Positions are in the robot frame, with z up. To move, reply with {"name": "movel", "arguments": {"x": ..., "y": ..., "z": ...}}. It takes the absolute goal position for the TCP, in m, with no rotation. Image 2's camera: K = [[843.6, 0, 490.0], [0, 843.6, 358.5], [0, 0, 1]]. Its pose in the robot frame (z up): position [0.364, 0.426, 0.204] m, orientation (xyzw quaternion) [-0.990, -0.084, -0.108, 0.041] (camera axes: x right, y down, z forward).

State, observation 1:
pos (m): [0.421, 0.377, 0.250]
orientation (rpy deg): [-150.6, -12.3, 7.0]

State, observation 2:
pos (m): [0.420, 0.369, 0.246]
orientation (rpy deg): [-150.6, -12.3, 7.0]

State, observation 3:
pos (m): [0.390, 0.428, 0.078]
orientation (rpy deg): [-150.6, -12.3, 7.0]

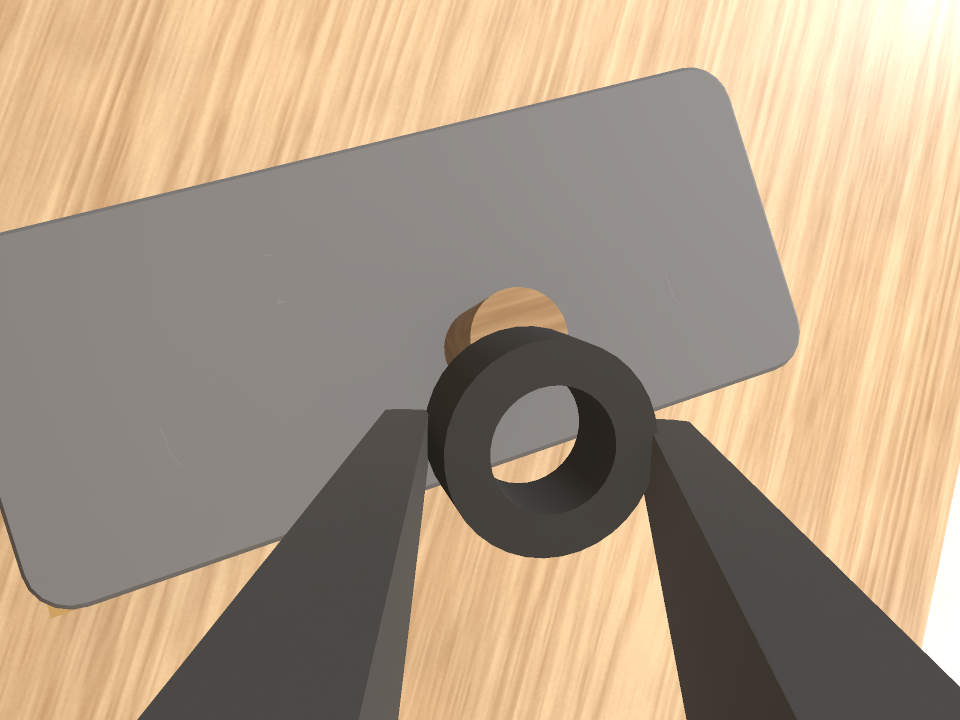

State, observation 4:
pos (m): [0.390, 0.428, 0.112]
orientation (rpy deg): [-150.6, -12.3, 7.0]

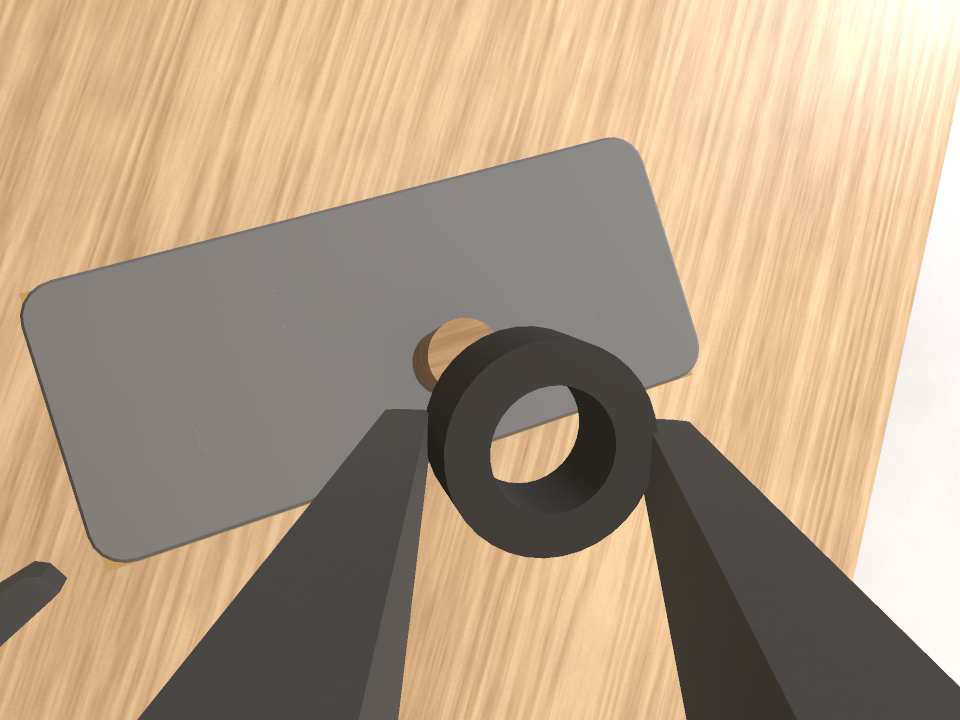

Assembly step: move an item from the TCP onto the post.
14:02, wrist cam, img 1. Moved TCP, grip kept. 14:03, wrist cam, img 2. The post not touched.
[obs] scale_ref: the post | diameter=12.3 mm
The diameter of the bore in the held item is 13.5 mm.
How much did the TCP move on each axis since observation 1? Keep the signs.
[-0.031, 0.051, -0.138]
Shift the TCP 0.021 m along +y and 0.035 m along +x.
{"name": "movel", "arguments": {"x": 0.425, "y": 0.449, "z": 0.112}}
